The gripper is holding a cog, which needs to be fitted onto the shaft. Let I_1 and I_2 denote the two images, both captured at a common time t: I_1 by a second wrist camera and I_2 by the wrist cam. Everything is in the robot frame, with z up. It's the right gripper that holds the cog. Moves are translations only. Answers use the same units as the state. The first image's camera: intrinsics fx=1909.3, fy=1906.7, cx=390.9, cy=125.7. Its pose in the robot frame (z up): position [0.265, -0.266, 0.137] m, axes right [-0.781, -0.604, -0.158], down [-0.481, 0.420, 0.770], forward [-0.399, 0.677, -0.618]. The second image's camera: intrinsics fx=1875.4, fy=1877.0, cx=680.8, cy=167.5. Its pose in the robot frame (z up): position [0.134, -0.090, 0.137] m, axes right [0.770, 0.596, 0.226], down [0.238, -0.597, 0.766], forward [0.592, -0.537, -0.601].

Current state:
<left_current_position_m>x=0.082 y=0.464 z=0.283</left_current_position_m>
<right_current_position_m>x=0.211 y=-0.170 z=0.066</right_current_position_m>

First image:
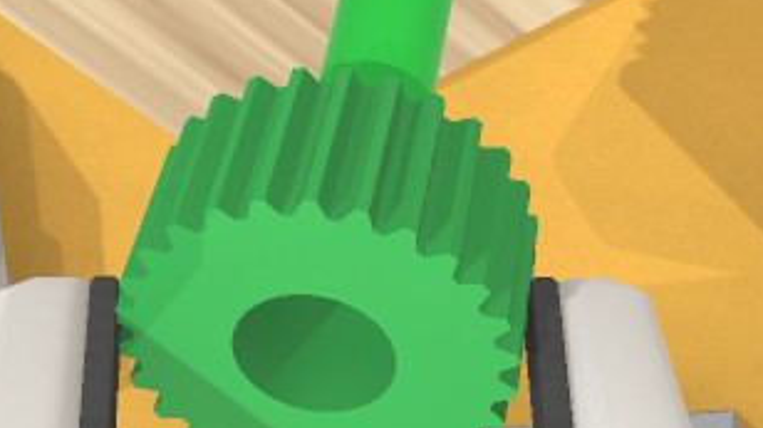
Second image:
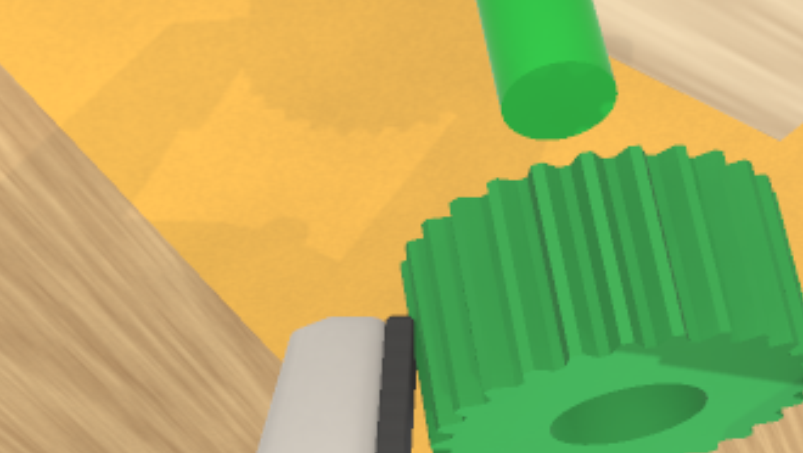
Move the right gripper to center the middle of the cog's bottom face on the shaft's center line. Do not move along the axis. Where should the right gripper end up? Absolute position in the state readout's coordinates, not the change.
x=0.210 y=-0.169 z=0.066
